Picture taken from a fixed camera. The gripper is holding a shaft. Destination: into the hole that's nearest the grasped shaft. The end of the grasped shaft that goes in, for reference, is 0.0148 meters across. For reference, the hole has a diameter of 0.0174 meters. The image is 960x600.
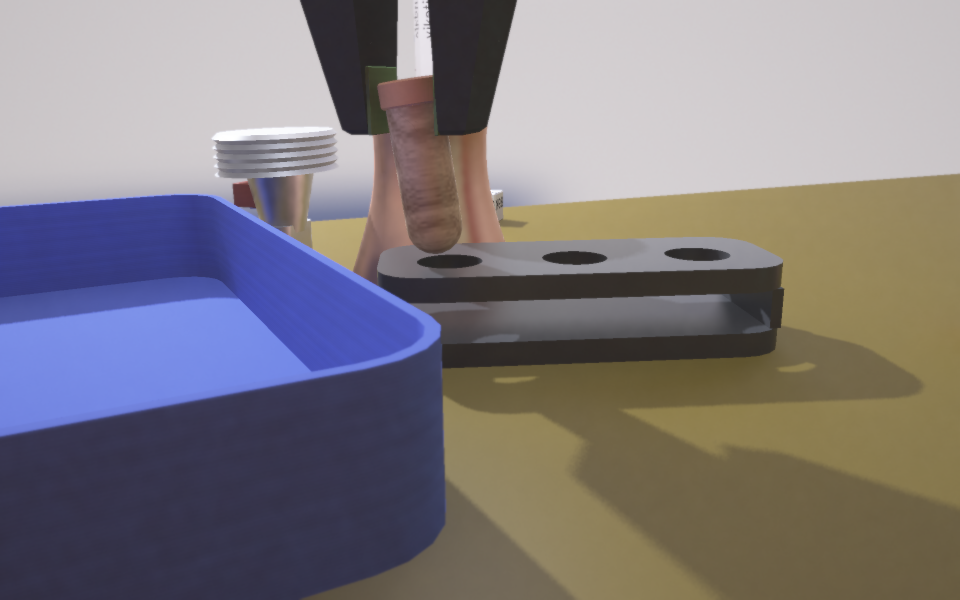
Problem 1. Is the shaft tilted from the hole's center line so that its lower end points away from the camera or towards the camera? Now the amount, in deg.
2 degrees towards

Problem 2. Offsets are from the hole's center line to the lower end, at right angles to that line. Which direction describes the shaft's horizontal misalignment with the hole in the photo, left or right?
Left

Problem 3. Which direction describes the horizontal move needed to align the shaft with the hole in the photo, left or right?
Right
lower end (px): [438, 252]
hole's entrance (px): [449, 261]
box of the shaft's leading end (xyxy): [433, 251, 444, 254]
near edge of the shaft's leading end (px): [438, 253]
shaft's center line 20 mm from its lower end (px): [426, 177]
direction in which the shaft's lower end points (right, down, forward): [0.15, 0.96, 0.24]
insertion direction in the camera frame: [0.01, 0.96, 0.26]
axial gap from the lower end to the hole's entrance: 2.4 mm
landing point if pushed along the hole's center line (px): [439, 261]
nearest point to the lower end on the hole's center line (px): [449, 252]
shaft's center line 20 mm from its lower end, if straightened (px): [436, 176]
